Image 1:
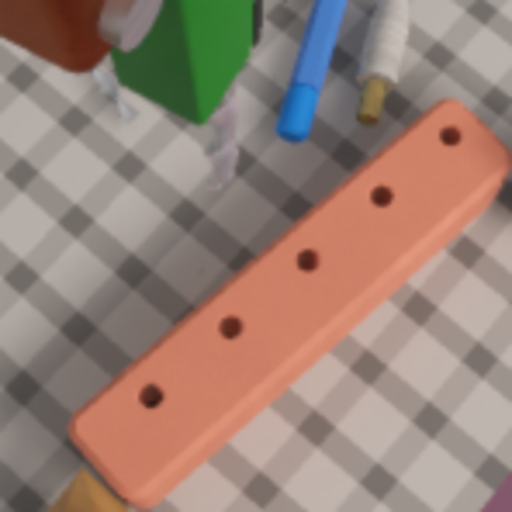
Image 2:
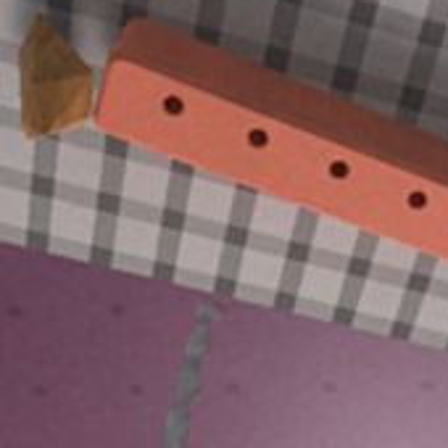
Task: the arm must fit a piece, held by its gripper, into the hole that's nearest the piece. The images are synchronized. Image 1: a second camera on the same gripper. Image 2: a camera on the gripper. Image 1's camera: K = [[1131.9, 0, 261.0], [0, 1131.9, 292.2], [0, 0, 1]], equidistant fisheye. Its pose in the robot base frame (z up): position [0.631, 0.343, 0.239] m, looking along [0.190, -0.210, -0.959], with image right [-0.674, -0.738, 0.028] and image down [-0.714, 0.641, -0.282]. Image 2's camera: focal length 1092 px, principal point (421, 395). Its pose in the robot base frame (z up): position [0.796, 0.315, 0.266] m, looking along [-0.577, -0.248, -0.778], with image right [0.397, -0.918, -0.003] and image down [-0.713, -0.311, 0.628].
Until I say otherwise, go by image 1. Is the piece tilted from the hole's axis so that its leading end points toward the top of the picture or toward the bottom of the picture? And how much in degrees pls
Down, 0.1°

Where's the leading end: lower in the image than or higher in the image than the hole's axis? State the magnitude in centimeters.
Higher, 0.09 cm

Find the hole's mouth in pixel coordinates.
(230, 326)

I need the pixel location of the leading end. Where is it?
(220, 178)

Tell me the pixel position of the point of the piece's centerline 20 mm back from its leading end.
(220, 114)

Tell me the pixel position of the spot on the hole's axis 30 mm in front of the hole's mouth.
(230, 282)

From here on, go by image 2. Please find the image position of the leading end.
(209, 309)

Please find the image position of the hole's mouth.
(257, 138)

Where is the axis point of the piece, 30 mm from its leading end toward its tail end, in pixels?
(182, 413)

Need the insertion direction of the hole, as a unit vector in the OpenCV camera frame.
[0.00, -0.63, 0.78]

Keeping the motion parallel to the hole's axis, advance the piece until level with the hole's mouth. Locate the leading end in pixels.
(258, 131)

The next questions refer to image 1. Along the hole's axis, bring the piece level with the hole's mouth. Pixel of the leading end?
(222, 322)

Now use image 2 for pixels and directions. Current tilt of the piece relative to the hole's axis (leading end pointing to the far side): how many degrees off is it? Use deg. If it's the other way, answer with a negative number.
-0.1
